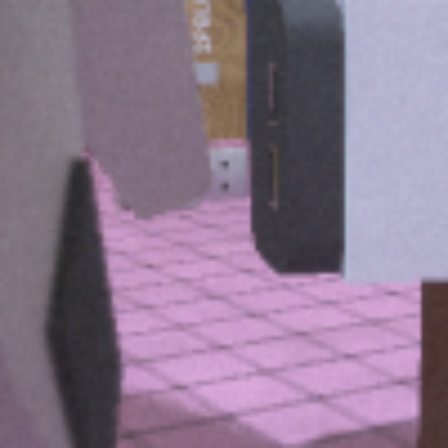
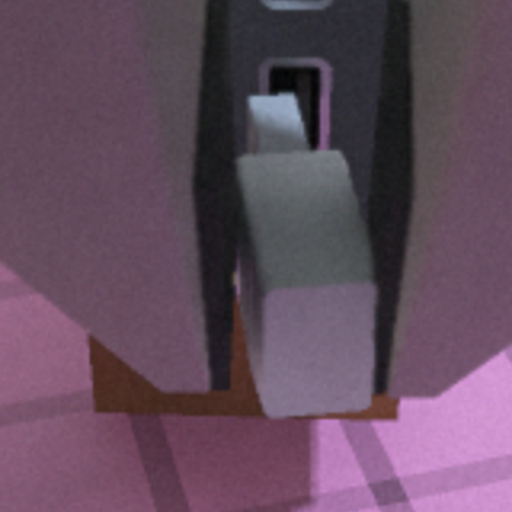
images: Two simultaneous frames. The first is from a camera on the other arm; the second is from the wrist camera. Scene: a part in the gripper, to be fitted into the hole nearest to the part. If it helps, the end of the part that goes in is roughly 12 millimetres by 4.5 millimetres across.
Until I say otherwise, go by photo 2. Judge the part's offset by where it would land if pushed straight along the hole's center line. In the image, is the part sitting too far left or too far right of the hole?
Left
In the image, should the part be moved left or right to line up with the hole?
Right
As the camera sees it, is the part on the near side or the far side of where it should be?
the near side
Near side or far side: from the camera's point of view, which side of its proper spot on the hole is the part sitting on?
Near side
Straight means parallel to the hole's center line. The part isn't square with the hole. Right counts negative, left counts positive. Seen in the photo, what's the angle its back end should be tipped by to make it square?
9°
